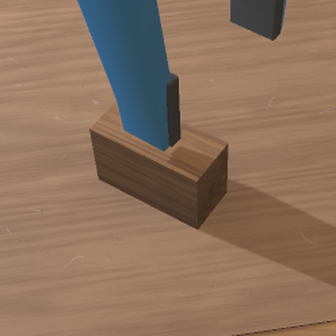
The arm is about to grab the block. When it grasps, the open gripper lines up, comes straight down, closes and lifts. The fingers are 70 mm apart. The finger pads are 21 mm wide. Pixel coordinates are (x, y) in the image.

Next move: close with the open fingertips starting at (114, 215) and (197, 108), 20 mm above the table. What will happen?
It's held firmly, and lifts cleanly.
